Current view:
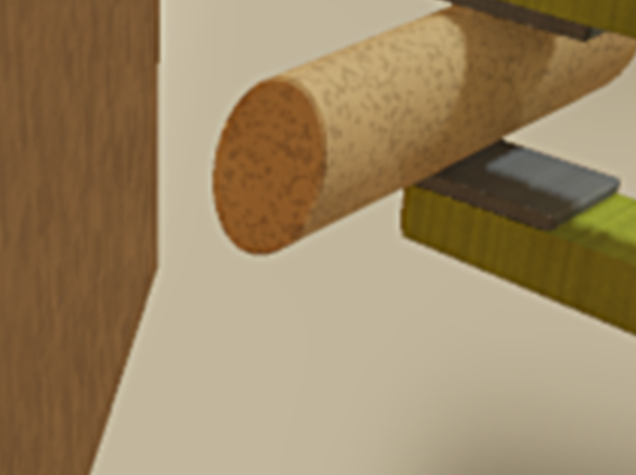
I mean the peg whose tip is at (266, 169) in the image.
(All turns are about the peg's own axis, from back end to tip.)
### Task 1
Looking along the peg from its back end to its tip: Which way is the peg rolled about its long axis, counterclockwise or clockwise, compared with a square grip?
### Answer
counterclockwise
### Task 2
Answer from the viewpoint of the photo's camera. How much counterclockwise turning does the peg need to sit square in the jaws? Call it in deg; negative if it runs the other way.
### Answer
14
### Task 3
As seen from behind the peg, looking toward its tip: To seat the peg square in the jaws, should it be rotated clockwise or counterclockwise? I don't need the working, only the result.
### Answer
clockwise
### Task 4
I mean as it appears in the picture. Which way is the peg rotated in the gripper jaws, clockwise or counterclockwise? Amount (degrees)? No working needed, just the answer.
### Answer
14° clockwise
